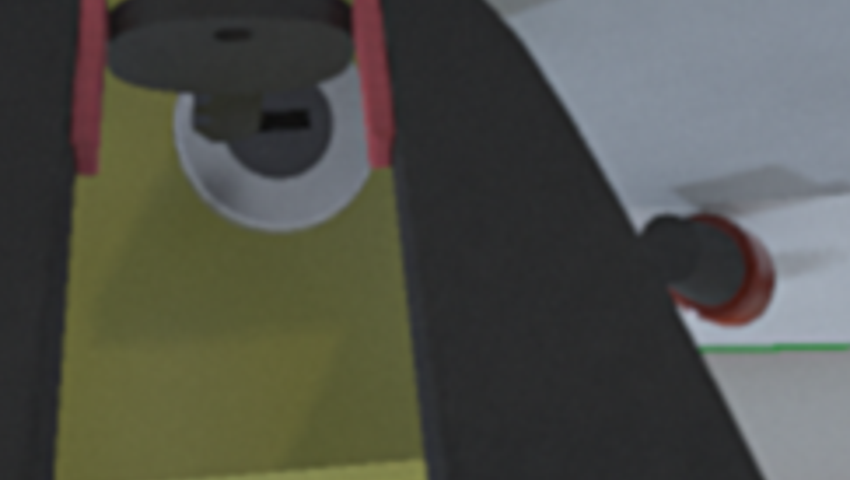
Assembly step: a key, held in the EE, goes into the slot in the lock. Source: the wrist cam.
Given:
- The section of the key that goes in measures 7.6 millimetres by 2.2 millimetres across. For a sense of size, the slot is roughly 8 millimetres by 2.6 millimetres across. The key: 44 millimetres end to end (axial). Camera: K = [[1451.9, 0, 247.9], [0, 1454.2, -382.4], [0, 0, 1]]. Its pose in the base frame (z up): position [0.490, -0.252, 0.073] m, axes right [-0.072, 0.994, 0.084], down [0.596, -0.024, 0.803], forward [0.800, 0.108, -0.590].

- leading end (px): [221, 132]
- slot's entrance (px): [277, 121]
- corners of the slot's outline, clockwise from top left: [243, 112], [309, 108], [311, 129], [244, 133]
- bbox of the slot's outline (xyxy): [243, 108, 311, 133]
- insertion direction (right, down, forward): [-0.08, 0.60, 0.80]
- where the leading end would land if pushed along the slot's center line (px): [215, 159]

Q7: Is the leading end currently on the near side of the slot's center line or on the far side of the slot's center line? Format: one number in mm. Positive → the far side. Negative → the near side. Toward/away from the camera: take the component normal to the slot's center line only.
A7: -6.3

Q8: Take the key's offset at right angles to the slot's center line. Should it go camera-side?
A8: No.

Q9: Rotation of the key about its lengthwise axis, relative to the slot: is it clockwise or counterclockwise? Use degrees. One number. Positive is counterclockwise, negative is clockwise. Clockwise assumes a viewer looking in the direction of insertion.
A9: -3

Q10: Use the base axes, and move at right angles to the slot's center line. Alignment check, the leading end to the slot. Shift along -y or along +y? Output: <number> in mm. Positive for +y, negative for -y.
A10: 7.7

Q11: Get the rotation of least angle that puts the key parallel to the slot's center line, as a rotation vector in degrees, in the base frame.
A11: [0, -3, -3]

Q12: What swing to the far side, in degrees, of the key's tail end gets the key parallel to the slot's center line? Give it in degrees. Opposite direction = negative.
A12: 3

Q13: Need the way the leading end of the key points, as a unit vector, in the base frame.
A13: [1.00, 0.03, -0.05]

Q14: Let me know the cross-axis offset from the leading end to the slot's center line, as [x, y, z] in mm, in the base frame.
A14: [0.1, 7.7, -4.0]

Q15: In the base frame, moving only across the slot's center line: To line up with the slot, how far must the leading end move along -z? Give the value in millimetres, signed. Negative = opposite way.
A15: 4.0
